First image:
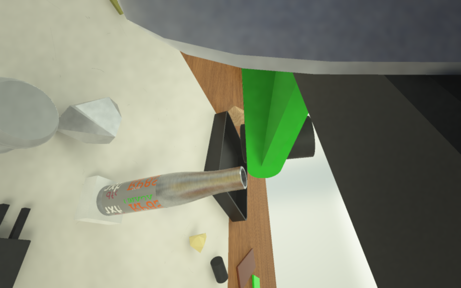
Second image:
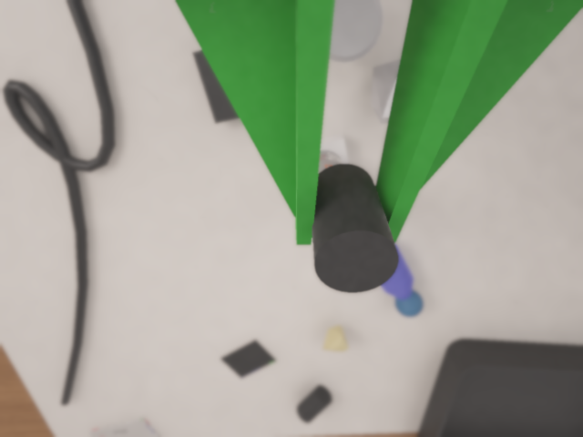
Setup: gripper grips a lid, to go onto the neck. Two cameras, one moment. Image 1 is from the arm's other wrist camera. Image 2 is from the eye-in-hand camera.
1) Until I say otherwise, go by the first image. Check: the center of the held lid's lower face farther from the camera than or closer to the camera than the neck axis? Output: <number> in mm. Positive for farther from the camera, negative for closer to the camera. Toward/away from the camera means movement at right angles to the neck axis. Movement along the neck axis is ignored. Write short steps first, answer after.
The first image: leading end at (243, 143), neck at (243, 177)
The second image: leading end at (342, 191), neck at (344, 266)
Let g be the gap along the axis, d the offset away from the first image's camera, and s the offset downward in the first image
s ≈ -14.7 mm
In the first image it looks 2.0 mm out along the axis: 0.97 g + 0.25 d + 0.02 s = 2.0
In the second image it looks -17.8 mm out along the axis: 0.58 g + 0.74 d + 0.35 s = -17.8
Solving: g = 8.5 mm, d = -23.8 mm
=> -23.8
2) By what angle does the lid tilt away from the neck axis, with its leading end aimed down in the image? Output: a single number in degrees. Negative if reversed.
-5
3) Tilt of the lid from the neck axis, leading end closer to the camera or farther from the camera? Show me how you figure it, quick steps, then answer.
If it were straight, the lid would be seen about 77° from end-on
It's seen about 83° from end-on
Its tail end leans 83 - 77 = 6° farther from the camera, so its leading end points closer to the camera
=> Closer
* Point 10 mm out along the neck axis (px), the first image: (263, 174)
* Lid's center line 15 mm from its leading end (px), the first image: (281, 139)
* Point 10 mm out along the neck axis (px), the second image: (348, 288)
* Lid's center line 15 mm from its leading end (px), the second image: (349, 229)
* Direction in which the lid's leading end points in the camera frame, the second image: [0.01, -0.57, 0.82]
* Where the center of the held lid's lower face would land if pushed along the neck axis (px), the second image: (338, 178)
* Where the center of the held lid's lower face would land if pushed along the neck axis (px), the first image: (223, 148)
